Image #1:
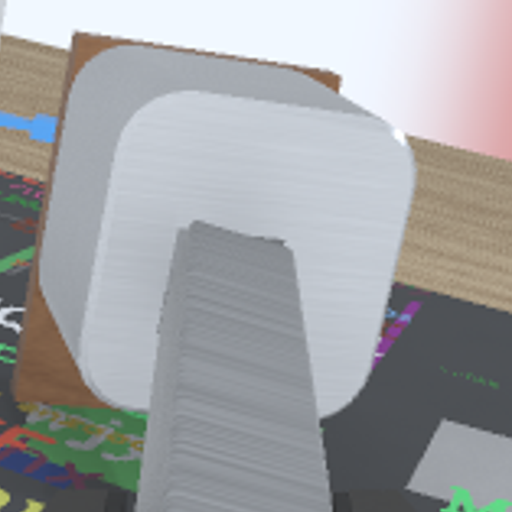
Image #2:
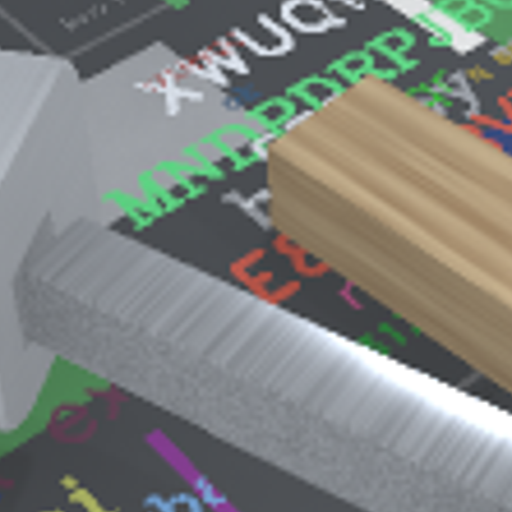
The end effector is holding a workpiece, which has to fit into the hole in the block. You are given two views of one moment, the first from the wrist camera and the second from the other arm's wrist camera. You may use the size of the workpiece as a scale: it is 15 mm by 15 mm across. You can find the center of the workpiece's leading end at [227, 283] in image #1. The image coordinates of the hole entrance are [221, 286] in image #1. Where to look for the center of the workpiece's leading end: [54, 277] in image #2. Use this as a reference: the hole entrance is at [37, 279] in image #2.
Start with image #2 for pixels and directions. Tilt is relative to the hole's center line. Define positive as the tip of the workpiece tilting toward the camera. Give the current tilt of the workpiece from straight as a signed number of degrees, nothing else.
-10
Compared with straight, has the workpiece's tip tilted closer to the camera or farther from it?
Farther from the camera.
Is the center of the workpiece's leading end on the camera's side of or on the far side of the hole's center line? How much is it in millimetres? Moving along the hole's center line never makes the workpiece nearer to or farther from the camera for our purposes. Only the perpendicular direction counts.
1.4 mm to the camera's side
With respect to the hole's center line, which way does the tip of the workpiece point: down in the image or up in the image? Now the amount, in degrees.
14 deg up
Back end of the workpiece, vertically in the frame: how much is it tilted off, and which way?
14°, down
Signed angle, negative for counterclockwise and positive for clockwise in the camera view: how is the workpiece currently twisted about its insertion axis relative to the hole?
6°
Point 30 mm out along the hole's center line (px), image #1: [291, 370]
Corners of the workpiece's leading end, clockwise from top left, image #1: [191, 218], [296, 249], [262, 346], [160, 316]
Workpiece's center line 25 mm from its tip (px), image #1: [227, 348]
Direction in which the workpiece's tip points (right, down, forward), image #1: [0.00, -0.20, 0.98]
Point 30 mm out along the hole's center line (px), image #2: [225, 313]
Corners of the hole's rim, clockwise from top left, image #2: [49, 206], [61, 277], [25, 352], [11, 282]
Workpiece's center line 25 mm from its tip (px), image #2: [191, 343]
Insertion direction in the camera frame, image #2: [-0.96, -0.14, 0.23]
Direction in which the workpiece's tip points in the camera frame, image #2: [-0.85, -0.34, 0.41]
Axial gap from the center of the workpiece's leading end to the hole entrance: 3.1 mm
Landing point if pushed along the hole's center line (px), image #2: [35, 274]
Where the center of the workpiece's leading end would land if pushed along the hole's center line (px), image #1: [221, 276]
